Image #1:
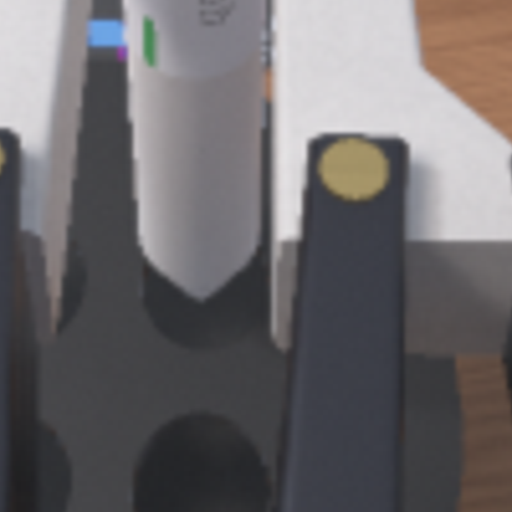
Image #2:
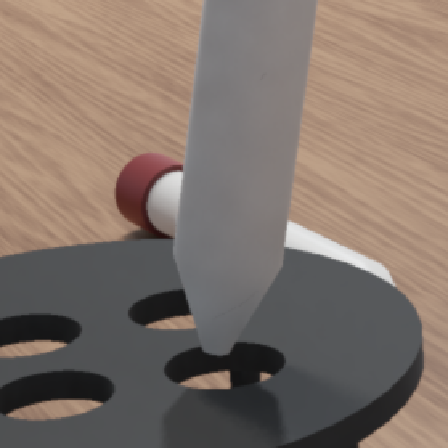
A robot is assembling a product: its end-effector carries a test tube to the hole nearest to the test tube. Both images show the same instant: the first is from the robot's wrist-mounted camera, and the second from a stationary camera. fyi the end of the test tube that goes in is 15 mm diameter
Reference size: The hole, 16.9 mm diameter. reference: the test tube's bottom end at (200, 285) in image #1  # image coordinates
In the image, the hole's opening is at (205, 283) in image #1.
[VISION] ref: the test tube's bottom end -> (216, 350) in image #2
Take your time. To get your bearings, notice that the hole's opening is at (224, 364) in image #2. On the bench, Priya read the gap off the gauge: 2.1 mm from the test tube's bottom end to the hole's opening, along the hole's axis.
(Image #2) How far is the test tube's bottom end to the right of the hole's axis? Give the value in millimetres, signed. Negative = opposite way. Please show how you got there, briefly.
Bottom at (216, 350), hole at (224, 364)
Gap along the axis ≈ 2.1 mm
Pushed straight in, it lands at (217, 364)
Its miss has a component of 7.4 px to the left
Scale that way ≈ 7.24 px/mm
Offset = 7.4 / 7.24 = 1.0 mm
Answer: -1.0
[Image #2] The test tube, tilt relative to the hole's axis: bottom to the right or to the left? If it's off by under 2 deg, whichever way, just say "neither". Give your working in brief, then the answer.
Bottom at (216, 350)
30 mm back along its center line: (242, 141)
If it were straight, that would be at (197, 142)
The difference has a component of 44.8 px to the right
At about 7.48 px/mm, that's 44.8 / 7.48 = 6.0 mm
Its tail end leans asin(6.0 / 30) = 12° that way, so its bottom points to the left
Answer: Left
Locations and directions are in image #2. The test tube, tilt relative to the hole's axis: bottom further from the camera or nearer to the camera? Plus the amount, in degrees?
1 deg nearer
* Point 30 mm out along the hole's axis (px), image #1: (195, 196)
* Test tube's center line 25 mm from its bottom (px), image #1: (198, 173)
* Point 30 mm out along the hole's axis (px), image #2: (206, 157)
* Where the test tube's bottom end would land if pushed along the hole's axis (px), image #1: (201, 290)
